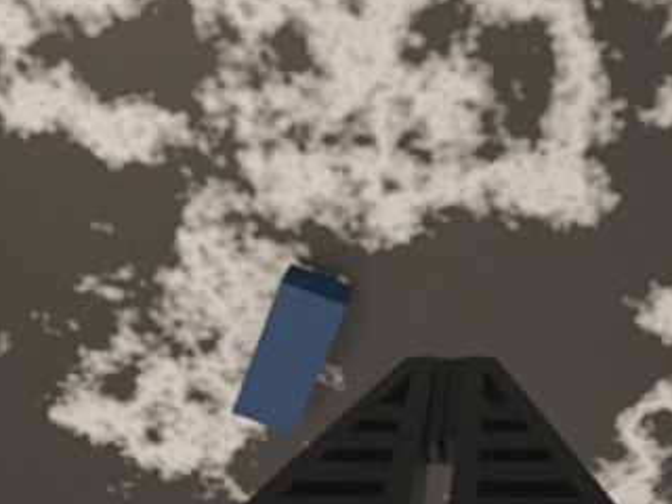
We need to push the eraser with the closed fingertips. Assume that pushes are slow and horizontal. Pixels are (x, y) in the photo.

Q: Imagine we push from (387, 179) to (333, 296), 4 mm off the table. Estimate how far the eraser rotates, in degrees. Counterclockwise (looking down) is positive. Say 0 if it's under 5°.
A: 0
